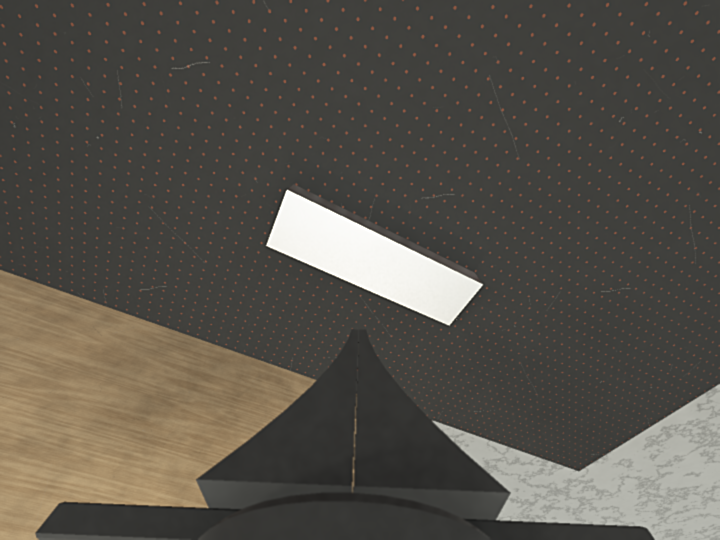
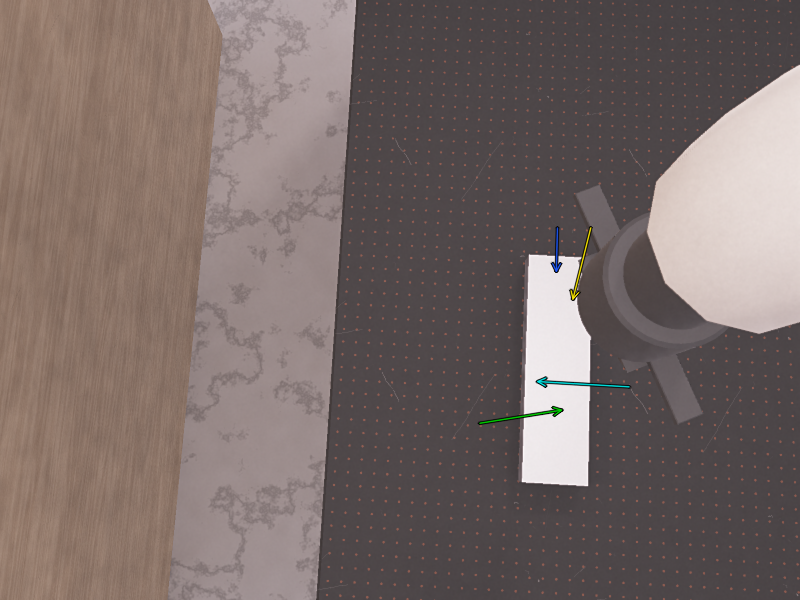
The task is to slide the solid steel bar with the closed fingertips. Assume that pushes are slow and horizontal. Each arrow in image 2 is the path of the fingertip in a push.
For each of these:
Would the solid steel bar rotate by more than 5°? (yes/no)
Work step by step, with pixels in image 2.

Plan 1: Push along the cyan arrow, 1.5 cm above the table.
Center of mass: [555, 368]
Path: [629, 386] to [537, 381]
Looking along the push, its line passes 1.0 cm left of the center of mass.
Pushing on the left turns it clockwise.
Answer: yes
